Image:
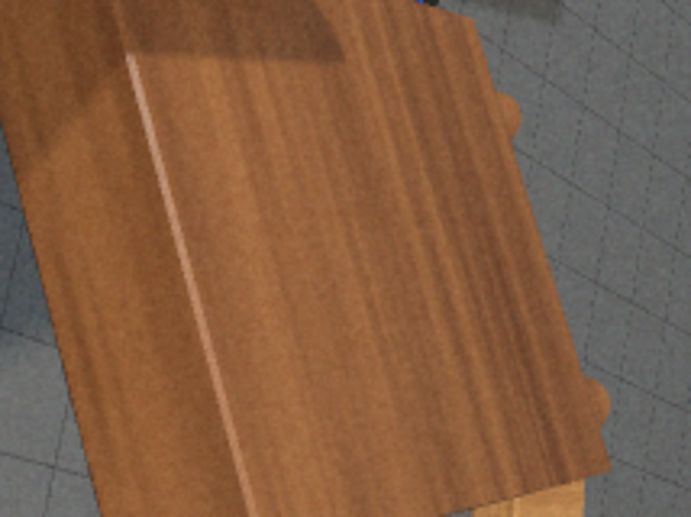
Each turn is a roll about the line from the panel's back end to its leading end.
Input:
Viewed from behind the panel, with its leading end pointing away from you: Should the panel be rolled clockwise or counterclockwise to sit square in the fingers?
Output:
Clockwise

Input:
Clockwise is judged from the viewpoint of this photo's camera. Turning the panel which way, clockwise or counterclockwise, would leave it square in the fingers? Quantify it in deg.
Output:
Clockwise, 19°

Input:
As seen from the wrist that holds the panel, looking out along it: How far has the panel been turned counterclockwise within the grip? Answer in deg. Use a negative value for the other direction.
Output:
+19

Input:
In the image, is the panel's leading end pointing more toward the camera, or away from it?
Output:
Away

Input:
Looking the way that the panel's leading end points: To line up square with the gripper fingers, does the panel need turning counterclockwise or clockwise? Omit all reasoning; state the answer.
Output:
Clockwise
